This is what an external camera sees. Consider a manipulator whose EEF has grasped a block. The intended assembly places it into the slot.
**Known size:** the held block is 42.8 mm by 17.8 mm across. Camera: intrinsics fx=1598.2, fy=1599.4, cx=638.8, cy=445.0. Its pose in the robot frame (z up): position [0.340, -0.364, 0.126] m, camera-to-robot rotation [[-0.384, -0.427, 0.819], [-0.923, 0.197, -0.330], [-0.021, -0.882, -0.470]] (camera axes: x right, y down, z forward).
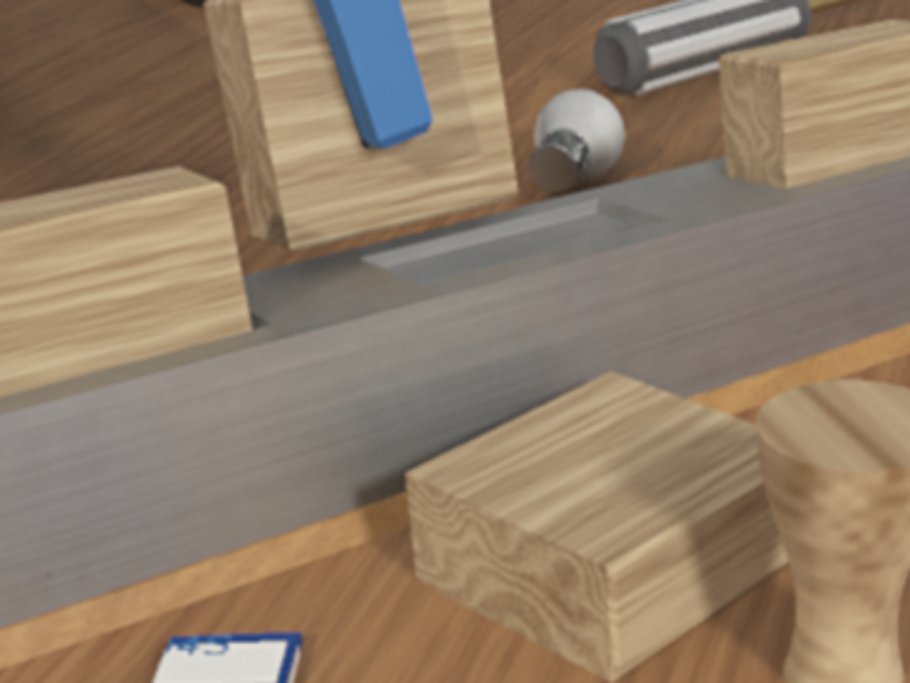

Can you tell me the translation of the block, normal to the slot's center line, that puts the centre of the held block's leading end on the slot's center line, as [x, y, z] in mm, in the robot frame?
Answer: [-18.0, -17.5, 2.4]
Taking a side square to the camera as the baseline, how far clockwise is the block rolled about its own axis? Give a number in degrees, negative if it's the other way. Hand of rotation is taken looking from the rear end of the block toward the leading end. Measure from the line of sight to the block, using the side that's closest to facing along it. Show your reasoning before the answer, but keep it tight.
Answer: Across its leading end, its midline runs from (275, 245) to (491, 194)
Square to the camera, that would run from (268, 238) to (504, 200)
So it's rolled about 23° anticlockwise
Answer: -23
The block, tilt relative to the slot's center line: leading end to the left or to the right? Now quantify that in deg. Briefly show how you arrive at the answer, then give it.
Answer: Leading end at (387, 219)
10 mm back along its center line: (377, 161)
If it were straight, that would be at (378, 162)
The difference has a component of 1.8 px to the left
At about 5.89 px/mm, that's 1.8 / 5.89 = 0.3 mm
Its rear end leans asin(0.3 / 10) = 2° that way, so its leading end points to the right
Answer: 2° right
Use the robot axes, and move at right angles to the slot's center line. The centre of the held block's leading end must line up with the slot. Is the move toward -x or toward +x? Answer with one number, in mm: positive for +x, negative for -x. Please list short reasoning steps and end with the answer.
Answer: Move to the right ≈ 21.4 mm, along [-0.24, -0.97, 0.05]
Move further from the camera ≈ -13.3 mm, along [0.96, -0.25, -0.10]
x: 21.4 × -0.24 + -13.3 × 0.96 = -17.9 mm
Answer: -17.9
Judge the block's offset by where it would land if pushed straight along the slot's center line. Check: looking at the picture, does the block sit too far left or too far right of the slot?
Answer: Too far left
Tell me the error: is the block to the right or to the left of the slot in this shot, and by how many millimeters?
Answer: To the left, 21.4 millimeters
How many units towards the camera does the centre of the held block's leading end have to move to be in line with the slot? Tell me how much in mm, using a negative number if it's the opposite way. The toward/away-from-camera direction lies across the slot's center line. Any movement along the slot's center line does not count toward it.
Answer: 13.3
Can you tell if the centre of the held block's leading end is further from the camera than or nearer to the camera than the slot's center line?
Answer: Further
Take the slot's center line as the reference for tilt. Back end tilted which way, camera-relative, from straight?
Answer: Away from the camera.
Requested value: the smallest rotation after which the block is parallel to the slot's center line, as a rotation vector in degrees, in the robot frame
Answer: [1, -4, 0]
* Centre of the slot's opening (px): (517, 238)
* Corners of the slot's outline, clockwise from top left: (375, 257), (595, 202), (654, 219), (427, 279)
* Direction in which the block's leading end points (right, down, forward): [0.12, 0.94, 0.33]
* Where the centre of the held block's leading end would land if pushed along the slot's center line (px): (389, 234)
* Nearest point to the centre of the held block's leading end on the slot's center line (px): (515, 223)
